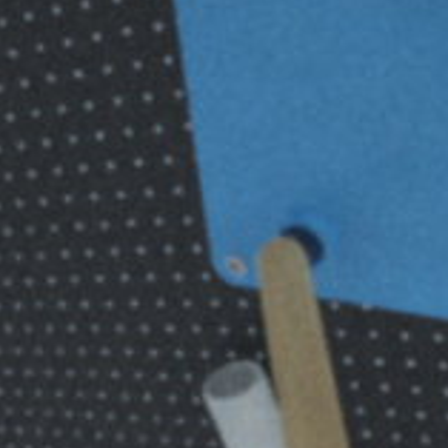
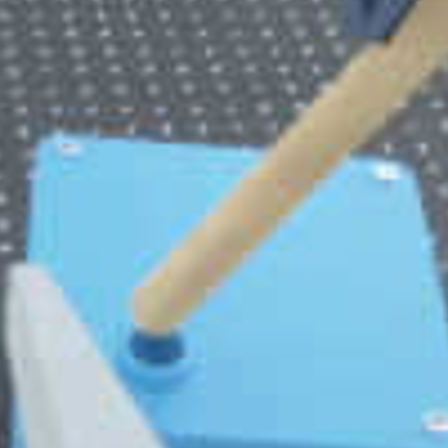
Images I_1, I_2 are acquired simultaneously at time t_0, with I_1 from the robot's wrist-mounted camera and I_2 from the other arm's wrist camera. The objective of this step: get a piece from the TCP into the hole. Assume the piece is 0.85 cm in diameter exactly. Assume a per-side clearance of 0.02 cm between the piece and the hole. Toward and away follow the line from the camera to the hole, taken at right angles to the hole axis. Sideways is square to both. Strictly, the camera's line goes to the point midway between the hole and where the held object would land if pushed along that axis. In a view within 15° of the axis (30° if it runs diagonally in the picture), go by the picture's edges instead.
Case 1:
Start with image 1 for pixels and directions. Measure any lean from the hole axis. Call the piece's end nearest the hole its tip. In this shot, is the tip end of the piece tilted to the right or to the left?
It's tilted to the left.

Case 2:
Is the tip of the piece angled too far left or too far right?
Too far left

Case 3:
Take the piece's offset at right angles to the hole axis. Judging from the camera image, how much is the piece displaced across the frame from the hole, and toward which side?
3 mm toward the left

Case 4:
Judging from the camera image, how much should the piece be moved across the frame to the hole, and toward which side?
3 mm toward the right

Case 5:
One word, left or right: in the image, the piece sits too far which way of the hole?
left
